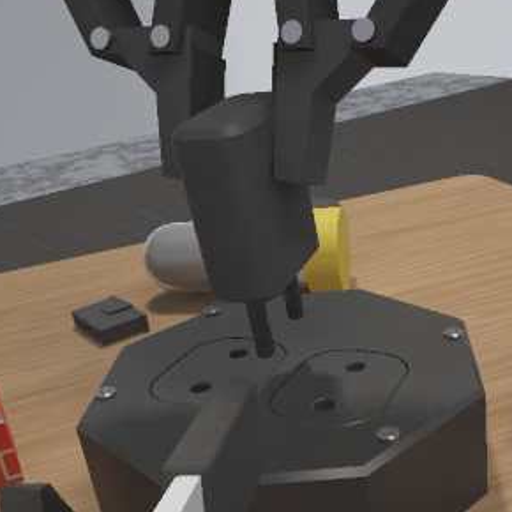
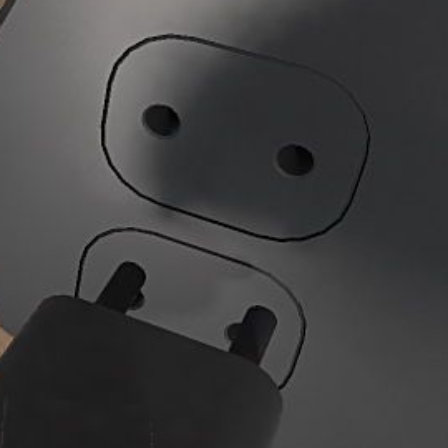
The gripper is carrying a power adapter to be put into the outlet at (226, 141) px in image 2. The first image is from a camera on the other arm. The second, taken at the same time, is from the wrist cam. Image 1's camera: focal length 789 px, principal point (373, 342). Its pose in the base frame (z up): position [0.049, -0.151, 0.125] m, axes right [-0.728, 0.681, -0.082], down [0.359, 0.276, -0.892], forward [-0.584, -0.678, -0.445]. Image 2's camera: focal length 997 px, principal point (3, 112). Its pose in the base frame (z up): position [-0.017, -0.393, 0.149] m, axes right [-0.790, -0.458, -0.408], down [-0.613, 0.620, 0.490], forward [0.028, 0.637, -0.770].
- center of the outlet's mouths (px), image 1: (219, 369)
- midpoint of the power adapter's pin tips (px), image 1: (282, 335)
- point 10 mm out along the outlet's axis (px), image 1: (213, 335)
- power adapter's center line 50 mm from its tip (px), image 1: (239, 135)
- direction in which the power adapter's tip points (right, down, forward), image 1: [0.13, 0.86, 0.49]
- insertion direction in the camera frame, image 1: [0.08, 0.89, 0.45]
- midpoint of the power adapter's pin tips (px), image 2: (196, 293)
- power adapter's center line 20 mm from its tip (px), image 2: (145, 386)
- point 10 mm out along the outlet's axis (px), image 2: (208, 180)
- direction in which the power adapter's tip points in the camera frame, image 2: [0.47, -0.45, 0.76]
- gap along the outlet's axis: 11.0 mm
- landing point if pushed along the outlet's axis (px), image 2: (215, 247)
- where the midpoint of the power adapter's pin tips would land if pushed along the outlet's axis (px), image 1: (287, 373)
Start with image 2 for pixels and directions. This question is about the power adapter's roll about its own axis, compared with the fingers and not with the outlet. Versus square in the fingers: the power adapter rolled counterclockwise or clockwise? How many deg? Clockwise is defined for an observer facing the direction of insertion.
0°
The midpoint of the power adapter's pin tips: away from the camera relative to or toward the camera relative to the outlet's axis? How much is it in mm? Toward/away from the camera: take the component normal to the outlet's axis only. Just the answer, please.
away, 18.5 mm
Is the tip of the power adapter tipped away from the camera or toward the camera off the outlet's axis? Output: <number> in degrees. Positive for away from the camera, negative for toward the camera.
+1
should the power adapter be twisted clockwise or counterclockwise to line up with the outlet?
clockwise
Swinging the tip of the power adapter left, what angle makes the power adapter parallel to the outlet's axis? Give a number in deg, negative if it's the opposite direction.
+4
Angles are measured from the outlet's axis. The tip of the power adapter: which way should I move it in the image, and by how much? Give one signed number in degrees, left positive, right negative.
4°
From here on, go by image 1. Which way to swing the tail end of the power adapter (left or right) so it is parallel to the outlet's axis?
right
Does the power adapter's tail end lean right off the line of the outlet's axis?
no
